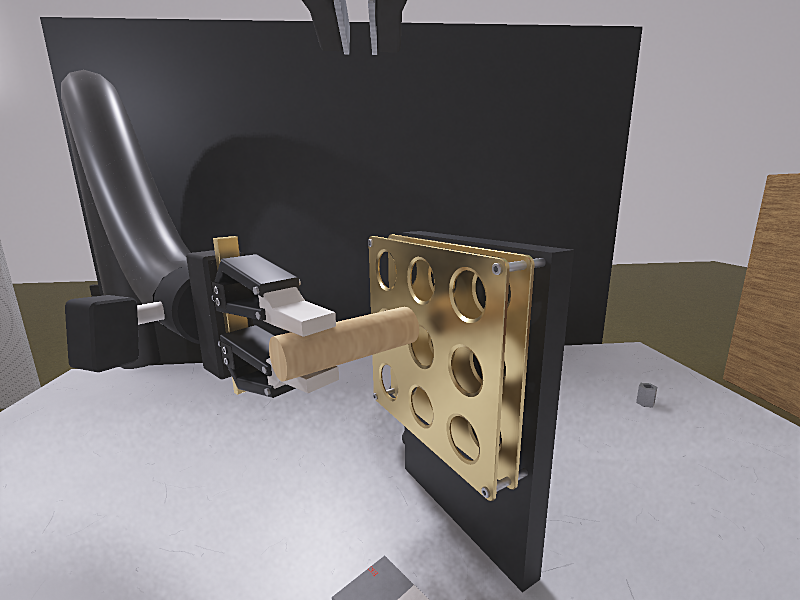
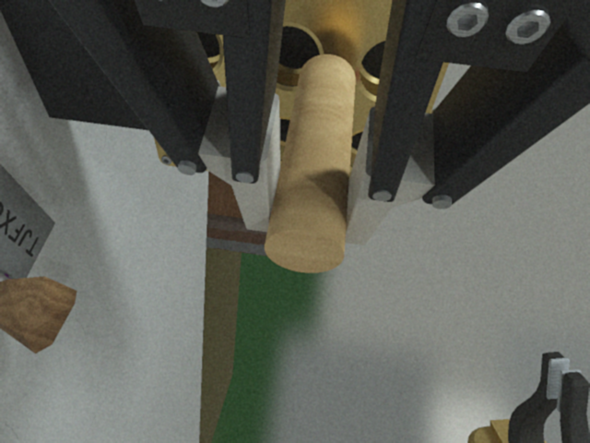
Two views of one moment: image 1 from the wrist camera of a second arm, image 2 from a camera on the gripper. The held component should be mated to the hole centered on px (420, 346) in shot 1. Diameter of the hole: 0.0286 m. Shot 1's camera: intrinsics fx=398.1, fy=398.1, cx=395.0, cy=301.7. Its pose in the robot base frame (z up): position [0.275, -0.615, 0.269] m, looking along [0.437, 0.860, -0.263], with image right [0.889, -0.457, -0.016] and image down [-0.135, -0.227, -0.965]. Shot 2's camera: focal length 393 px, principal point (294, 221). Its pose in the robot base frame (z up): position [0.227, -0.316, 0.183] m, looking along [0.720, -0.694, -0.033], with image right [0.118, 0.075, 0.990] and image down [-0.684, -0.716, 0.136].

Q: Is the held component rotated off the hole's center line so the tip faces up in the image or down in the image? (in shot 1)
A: up
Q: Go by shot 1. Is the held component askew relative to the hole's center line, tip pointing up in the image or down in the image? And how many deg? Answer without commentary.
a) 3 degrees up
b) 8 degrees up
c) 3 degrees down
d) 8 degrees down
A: a
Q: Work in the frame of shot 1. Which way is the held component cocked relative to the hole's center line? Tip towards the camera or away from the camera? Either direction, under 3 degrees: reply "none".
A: away
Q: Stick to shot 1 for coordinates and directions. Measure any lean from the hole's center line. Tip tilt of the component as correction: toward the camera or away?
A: As correction, the tip should be tilted 6° toward the camera.
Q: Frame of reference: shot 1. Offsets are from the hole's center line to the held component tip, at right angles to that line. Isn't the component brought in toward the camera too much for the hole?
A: Yes
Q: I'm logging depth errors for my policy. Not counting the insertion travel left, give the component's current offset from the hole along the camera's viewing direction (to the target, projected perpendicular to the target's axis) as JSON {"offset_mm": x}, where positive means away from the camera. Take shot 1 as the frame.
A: {"offset_mm": -9.3}
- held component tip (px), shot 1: (407, 324)
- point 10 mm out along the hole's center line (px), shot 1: (408, 349)
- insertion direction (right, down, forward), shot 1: [0.86, -0.15, 0.49]
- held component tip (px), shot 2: (327, 80)
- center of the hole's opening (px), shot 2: (289, 59)
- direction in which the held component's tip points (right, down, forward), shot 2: [0.13, -0.80, 0.58]
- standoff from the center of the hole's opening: 12.0 mm
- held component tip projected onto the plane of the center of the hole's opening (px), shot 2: (328, 67)
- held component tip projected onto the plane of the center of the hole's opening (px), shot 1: (421, 321)
